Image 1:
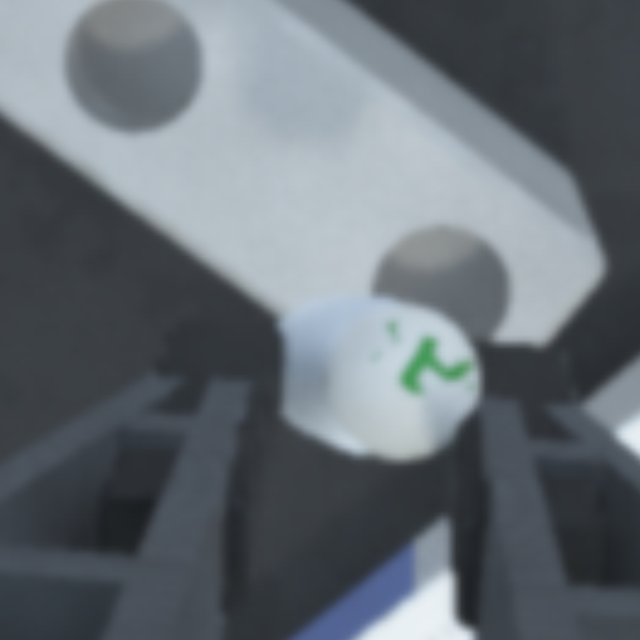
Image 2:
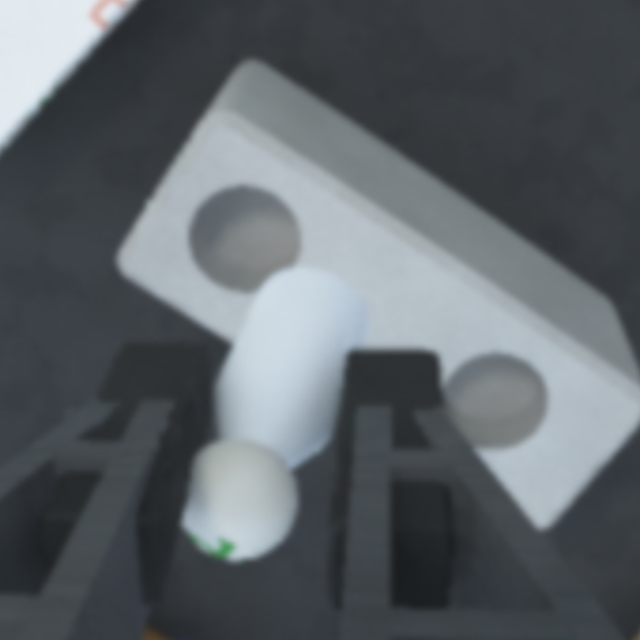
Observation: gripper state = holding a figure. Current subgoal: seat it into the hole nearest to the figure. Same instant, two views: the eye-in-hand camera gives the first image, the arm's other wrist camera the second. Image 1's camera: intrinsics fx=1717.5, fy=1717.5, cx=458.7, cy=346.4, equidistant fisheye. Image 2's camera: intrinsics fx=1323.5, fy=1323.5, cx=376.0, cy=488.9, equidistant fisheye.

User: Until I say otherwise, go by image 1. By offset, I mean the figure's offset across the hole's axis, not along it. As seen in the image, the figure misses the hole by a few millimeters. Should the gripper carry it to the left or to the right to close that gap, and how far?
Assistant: To the right, 10 mm
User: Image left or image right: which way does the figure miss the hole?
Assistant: Image left
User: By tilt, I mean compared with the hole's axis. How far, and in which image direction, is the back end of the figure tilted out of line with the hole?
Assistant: 12° to the right
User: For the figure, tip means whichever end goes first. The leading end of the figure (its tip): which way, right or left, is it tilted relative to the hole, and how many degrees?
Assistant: Left, 12°
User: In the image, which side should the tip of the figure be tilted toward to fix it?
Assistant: Right
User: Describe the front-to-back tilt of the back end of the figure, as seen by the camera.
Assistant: Leaning toward the camera
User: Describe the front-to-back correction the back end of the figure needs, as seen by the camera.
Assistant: Leaning away from the camera
